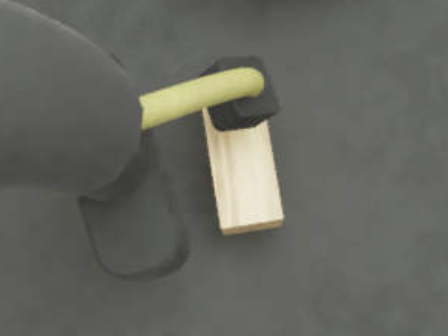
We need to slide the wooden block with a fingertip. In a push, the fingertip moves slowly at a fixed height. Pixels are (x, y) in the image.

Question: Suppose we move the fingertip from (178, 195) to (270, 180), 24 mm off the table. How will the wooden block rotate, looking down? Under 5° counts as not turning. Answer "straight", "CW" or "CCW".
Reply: CCW
